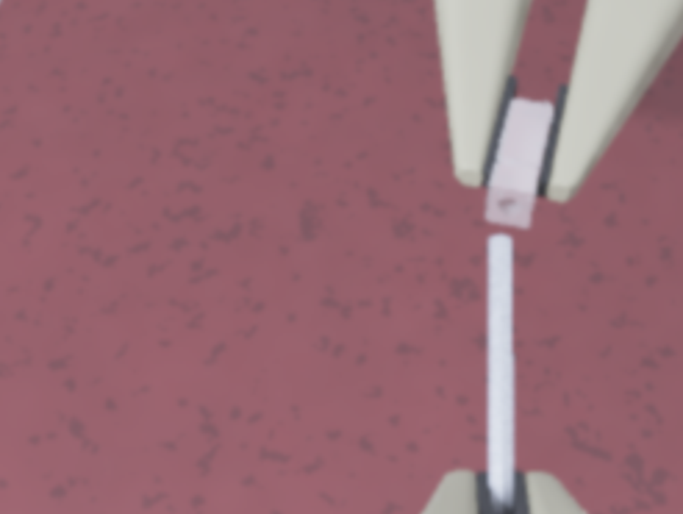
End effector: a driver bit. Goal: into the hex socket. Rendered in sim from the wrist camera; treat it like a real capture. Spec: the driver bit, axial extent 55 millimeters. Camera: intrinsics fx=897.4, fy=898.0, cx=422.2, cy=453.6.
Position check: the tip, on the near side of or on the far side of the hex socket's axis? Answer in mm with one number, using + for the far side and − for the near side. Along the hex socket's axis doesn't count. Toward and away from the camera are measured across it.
-3.1
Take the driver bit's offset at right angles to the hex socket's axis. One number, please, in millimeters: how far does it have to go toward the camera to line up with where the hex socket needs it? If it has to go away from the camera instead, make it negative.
-3.1 mm
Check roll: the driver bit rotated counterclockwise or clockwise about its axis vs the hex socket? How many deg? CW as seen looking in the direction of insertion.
Can't tell exactly from this view: somewhere between 16° clockwise and 25° counterclockwise. I'd look again from closer, or from another side.
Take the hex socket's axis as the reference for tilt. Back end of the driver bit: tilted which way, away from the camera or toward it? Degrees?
Away from the camera, 9°
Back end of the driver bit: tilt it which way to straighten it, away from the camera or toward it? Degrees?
Toward the camera, 9°
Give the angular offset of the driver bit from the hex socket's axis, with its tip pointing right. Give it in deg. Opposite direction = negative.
-12
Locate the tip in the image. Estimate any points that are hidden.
(499, 240)
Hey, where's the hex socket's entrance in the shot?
(509, 207)
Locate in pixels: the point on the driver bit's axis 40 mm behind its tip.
(501, 469)
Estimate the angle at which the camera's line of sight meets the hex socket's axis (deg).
45°
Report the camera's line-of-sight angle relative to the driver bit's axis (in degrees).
57°
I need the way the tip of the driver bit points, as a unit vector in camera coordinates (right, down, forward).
[0.02, -0.94, 0.33]
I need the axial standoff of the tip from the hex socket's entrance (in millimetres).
10.8 mm
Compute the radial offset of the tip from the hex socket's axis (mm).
3.1 mm
